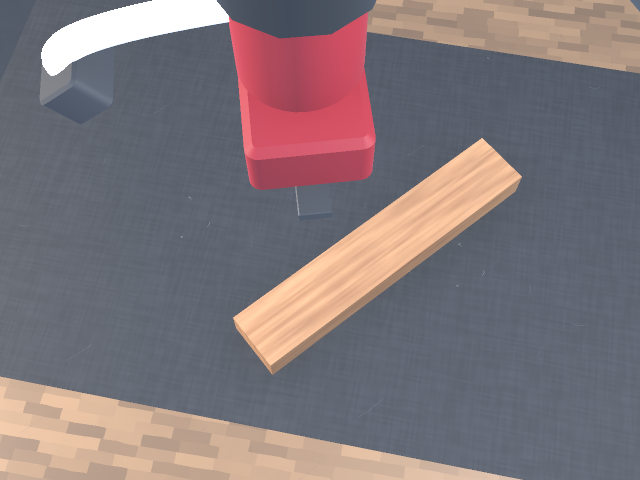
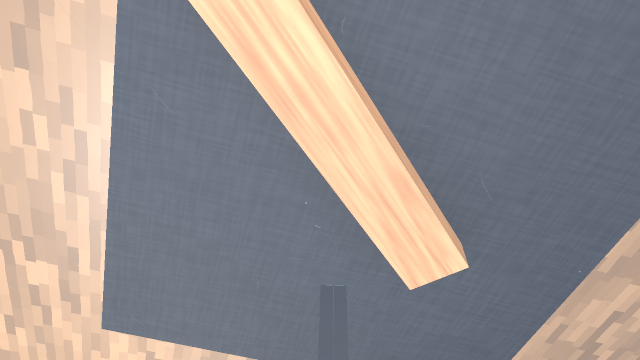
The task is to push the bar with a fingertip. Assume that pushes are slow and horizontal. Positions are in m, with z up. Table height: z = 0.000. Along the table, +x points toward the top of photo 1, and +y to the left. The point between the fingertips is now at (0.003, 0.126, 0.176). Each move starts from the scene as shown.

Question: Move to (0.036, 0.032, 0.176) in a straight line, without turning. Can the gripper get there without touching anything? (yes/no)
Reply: yes

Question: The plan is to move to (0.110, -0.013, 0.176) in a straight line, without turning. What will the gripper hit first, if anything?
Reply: Nothing

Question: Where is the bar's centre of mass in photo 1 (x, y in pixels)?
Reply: (382, 251)

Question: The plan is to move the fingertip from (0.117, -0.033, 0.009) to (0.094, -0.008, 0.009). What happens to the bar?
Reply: It slides along with almost no turn.

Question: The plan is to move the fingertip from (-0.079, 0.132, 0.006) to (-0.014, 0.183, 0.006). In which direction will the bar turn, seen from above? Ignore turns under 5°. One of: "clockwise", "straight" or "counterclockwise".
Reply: clockwise

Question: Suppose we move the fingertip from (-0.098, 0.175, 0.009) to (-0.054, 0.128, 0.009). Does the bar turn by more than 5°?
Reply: No
